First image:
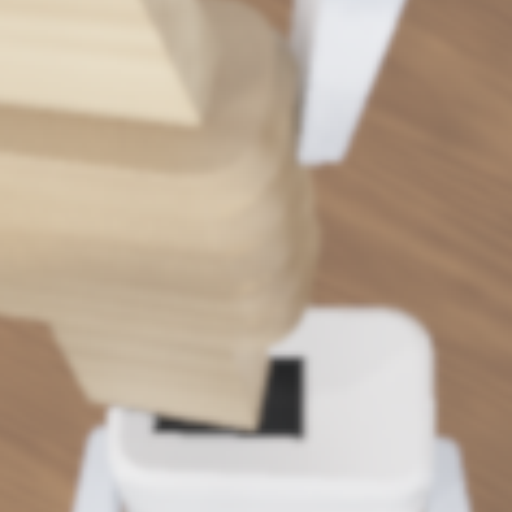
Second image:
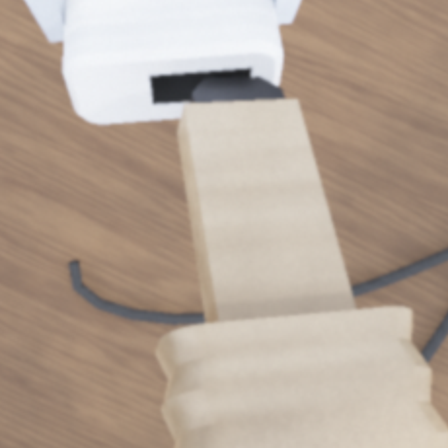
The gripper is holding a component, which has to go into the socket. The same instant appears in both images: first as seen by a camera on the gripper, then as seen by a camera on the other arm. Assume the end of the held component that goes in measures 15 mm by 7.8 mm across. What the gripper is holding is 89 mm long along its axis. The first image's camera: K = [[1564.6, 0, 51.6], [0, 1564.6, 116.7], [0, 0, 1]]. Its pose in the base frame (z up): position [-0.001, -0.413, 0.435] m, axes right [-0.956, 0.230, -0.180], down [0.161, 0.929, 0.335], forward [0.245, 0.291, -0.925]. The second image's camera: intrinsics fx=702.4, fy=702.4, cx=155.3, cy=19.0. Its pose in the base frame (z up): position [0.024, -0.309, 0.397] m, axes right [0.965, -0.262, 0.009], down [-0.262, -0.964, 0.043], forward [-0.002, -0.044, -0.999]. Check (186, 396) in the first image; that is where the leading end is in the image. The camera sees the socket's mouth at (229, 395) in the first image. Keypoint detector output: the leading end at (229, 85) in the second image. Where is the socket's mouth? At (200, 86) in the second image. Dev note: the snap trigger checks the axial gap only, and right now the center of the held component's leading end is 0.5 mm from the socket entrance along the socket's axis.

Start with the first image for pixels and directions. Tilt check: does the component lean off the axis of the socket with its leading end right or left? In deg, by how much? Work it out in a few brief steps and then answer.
Leading end at (186, 396)
50 mm back along its center line: (112, 198)
If it were straight, that would be at (149, 182)
The difference has a component of 39.0 px left
At about 11.51 px/mm, that's 39.0 / 11.51 = 3.4 mm
Its back end leans asin(3.4 / 50) = 4° that way, so its leading end points right
Answer: Right, 4°
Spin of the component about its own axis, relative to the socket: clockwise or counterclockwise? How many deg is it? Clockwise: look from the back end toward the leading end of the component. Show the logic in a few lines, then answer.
Across its leading end, its midline runs from (145, 389) to (227, 403)
Matched to the socket, that would run from (144, 395) to (228, 396)
So it's rolled about 9° clockwise
Answer: Clockwise, 9°
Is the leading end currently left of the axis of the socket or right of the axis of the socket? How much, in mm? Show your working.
Leading end at (186, 396), socket at (229, 395)
Gap along the axis ≈ 0.5 mm
Pushed straight in, it lands at (186, 397)
Its miss has a component of 43.2 px left
Scale that way ≈ 8.8 px/mm
Offset = 43.2 / 8.8 = 4.9 mm
Answer: Left, 4.9 mm
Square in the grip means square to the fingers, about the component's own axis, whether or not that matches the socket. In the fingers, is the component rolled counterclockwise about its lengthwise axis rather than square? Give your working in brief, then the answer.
Across its leading end, its midline runs from (145, 389) to (227, 403)
Square in the fingers, that would run from (145, 401) to (227, 391)
So it's rolled about 17° clockwise
Answer: No
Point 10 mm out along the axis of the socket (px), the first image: (226, 360)
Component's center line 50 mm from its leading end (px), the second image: (300, 419)
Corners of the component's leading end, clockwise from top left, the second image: (204, 78), (260, 76), (254, 92), (200, 94)
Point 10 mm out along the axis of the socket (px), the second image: (206, 139)
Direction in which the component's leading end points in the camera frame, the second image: [-0.11, -0.78, 0.62]
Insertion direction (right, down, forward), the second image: [-0.05, -0.80, 0.59]
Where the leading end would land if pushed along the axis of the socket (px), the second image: (229, 83)
